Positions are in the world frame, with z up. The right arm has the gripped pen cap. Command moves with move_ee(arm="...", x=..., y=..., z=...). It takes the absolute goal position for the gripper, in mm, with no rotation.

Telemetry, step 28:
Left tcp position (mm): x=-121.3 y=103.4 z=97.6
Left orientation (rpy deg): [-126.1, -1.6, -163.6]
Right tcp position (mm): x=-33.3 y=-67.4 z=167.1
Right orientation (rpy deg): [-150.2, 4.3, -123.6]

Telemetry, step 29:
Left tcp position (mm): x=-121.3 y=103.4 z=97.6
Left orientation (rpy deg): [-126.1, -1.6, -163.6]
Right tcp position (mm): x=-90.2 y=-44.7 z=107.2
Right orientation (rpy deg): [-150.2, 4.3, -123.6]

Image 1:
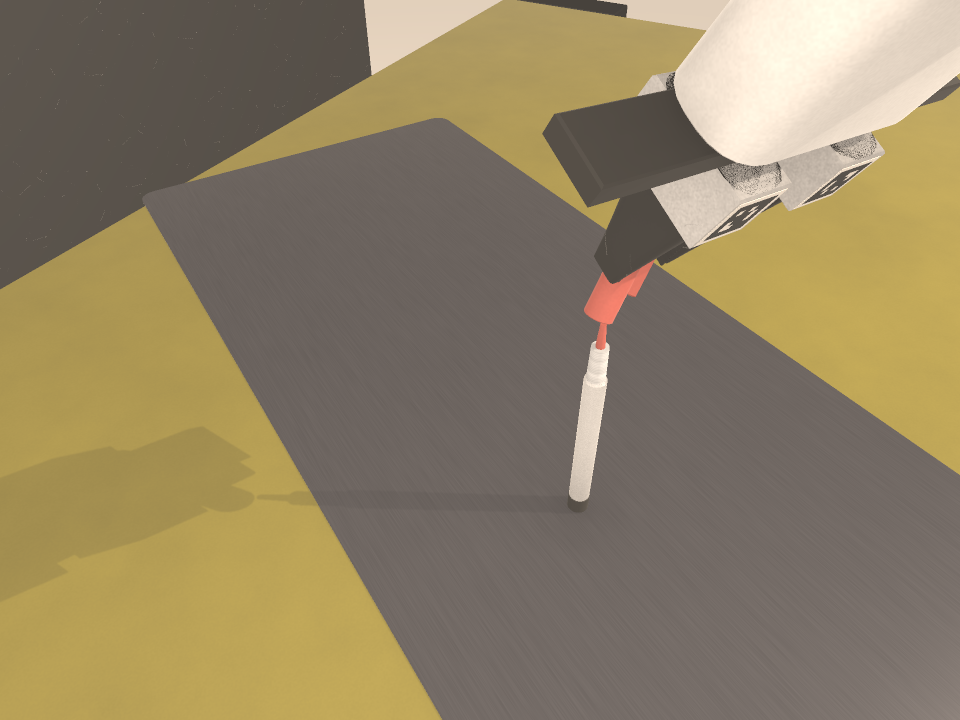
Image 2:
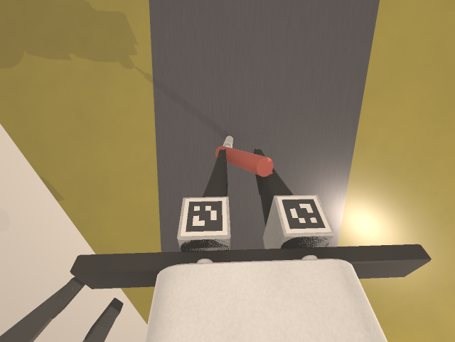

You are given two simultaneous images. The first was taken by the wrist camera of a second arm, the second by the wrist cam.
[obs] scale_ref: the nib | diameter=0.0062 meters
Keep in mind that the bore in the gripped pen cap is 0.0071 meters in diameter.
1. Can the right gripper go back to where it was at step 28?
move_ee(arm="right", x=-33.3, y=-67.4, z=167.1)
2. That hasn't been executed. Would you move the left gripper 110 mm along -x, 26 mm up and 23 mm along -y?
move_ee(arm="left", x=-231.3, y=80.4, z=123.6)
